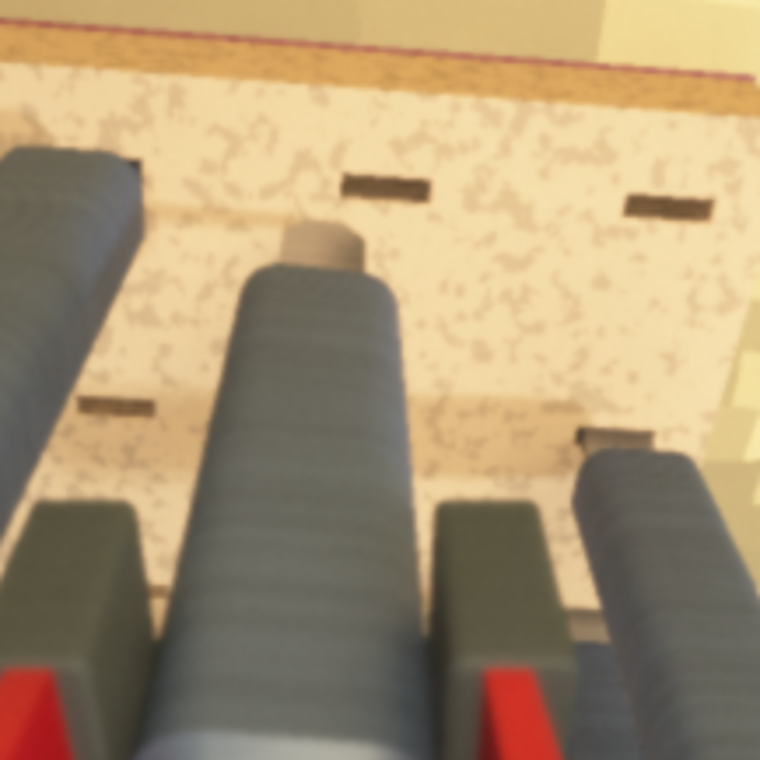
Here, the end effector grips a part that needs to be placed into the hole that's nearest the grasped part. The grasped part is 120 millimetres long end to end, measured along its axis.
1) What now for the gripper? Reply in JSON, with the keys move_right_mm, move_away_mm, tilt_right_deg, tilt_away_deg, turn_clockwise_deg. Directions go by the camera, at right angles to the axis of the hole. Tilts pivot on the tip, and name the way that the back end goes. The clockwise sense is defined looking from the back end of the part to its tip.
{"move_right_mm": 8.4, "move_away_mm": -4.6, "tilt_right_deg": 0, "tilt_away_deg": 0, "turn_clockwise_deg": -2}

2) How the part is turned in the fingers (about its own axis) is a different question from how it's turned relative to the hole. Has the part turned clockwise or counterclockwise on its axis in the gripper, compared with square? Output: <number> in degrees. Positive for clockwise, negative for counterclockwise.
+6
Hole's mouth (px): (385,189)
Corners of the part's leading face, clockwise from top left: (305,218), (345,223), (344,230), (305,225)
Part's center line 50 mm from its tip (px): (314,365)
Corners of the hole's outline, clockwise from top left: (341,174), (431,180), (428,204), (339,198)
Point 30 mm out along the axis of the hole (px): (389,261)
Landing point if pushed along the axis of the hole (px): (325,222)
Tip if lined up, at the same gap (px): (385,190)
